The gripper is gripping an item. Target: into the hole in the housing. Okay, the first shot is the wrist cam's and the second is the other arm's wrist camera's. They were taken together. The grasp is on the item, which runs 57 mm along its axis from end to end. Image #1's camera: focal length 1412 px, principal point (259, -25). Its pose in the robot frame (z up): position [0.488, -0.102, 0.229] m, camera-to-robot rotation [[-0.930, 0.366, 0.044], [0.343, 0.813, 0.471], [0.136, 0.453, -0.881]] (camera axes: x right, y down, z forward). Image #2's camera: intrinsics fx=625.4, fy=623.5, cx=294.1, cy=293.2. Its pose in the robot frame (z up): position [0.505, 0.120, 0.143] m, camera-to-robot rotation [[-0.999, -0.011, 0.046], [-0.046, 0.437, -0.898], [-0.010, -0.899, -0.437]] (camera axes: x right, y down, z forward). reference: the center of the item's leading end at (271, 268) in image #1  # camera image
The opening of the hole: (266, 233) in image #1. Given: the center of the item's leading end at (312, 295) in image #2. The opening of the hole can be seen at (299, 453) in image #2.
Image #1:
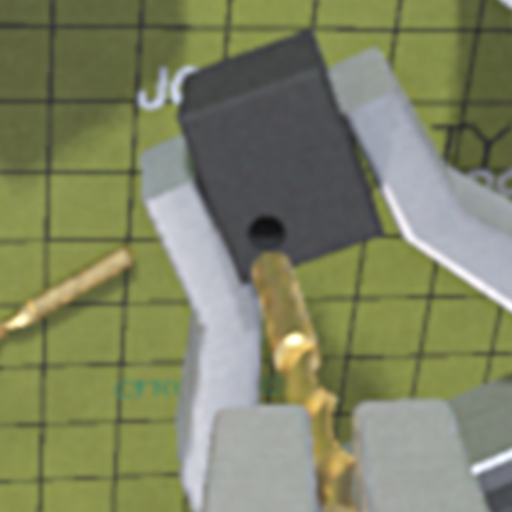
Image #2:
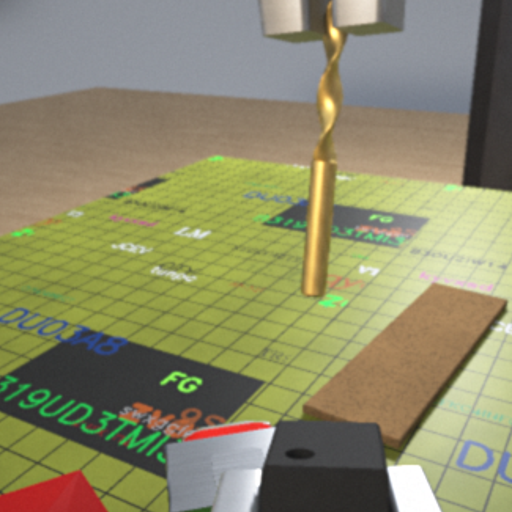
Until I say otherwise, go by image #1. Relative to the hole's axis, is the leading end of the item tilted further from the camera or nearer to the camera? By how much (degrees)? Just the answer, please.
1° nearer

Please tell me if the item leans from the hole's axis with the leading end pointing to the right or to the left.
Left

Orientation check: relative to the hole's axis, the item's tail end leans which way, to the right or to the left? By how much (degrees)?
5° right

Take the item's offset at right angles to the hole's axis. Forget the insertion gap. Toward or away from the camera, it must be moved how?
Away from the camera

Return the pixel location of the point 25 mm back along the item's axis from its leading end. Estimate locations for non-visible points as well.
(297, 356)

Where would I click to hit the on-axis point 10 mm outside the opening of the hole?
(268, 257)

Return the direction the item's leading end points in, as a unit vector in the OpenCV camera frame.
[-0.10, -0.18, 0.98]

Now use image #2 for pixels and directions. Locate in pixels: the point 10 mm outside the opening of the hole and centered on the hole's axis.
(300, 402)

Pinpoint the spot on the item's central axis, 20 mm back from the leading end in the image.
(321, 190)

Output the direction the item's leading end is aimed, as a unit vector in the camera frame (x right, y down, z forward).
[-0.08, 0.98, 0.17]

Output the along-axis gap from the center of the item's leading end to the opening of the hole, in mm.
29.6

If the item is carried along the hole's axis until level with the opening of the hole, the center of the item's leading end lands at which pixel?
(311, 443)

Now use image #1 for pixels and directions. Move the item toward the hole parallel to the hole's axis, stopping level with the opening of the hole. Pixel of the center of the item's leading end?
(266, 194)
